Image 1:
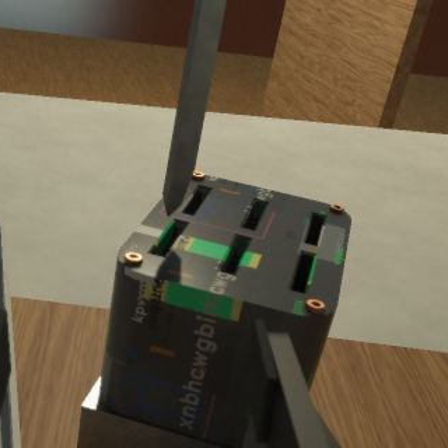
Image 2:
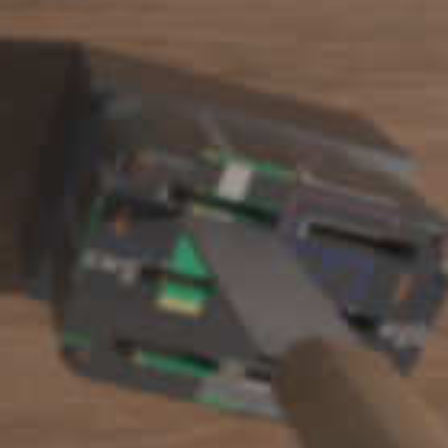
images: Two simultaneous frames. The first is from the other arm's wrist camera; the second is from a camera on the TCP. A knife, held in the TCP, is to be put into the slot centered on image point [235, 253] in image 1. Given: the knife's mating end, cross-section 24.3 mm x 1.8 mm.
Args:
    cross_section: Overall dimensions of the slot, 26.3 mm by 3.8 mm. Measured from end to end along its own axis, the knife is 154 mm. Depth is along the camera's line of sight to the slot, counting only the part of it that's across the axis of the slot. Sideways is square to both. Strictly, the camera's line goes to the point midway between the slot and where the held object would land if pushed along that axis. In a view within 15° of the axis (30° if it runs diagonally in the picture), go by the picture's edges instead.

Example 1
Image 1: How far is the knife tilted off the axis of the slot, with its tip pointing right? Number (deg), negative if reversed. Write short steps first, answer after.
Tip at (174, 209)
50 mm back along its center line: (209, 14)
If it were straight, that would be at (208, 14)
The difference has a component of 0.6 px right
At about 4.17 px/mm, that's 0.6 / 4.17 = 0.1 mm
Its tail end leans asin(0.1 / 50) = 0° that way
=> 0

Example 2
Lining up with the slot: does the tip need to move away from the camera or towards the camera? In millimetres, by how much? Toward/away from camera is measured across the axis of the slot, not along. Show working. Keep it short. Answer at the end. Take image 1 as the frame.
Image 1: tip at (174, 209), slot at (235, 253)
Image 2: tip at (222, 220), slot at (193, 284)
Let g be the gap along the axis, d the offset away from image 1's camera, and s the offset to the right in image 1
s ≈ -19.0 mm
In image 1 it looks 8.2 mm out along the axis: 0.91 g + 0.4 d + 0.02 s = 8.2
In image 2 it looks 11.5 mm across the axis (right is positive): 0.82 d - 0.57 s = 11.5
Solving: g = 9.1 mm, d = 0.8 mm
=> 0.8 mm towards

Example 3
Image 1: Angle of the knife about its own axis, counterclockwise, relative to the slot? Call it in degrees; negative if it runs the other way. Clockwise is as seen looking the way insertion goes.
-3

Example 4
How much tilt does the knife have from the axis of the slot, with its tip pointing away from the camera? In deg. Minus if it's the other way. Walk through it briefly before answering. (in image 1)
Tip at (174, 209)
50 mm back along its center line: (209, 14)
If it were straight, that would be at (208, 14)
The difference has a component of 0.8 px away from the camera
At about 0.67 px/mm, that's 0.8 / 0.67 = 1.2 mm
Its tail end leans asin(1.2 / 50) = 1° that way, so its tip points towards the camera
=> -1

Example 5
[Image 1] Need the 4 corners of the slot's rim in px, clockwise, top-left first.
(237, 235), (250, 238), (233, 274), (219, 270)

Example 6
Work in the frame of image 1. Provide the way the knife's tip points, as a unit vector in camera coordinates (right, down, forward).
[-0.14, 0.84, 0.52]

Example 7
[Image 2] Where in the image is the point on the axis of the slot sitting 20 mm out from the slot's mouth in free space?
(211, 321)

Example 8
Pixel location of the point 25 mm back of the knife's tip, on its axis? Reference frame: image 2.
(252, 265)

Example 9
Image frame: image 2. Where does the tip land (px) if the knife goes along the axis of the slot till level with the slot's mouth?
(213, 206)

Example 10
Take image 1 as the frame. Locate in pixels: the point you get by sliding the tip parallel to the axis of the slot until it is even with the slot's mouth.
(169, 239)

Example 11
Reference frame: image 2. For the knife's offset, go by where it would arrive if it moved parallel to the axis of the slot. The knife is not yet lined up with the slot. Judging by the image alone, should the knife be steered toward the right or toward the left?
Toward the left

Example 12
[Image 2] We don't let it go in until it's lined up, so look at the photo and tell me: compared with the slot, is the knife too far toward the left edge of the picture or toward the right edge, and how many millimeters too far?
Toward the right edge, 12.3 mm
